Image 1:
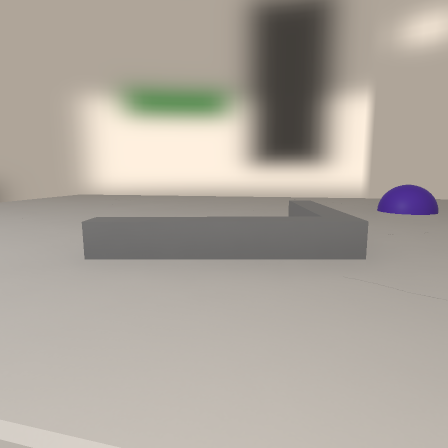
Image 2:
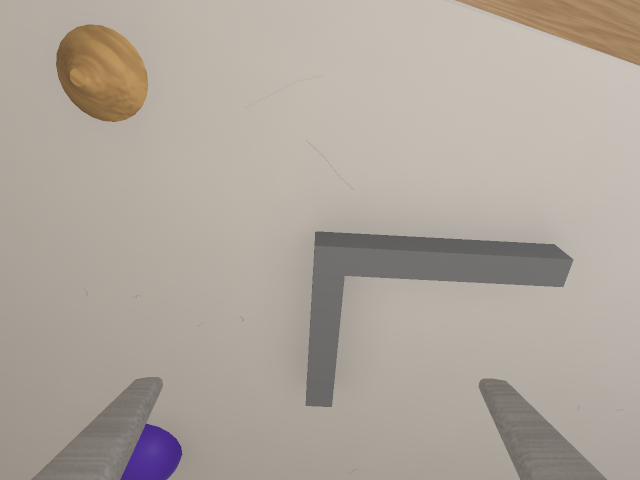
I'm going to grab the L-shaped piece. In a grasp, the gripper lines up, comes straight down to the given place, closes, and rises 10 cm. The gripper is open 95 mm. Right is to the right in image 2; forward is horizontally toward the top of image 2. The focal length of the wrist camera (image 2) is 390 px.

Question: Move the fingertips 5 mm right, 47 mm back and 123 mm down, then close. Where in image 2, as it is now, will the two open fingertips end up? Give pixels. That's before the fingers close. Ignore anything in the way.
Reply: (253, 291) and (403, 292)

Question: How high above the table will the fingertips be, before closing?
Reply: 11 mm

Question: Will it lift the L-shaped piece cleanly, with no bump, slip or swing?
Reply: Yes
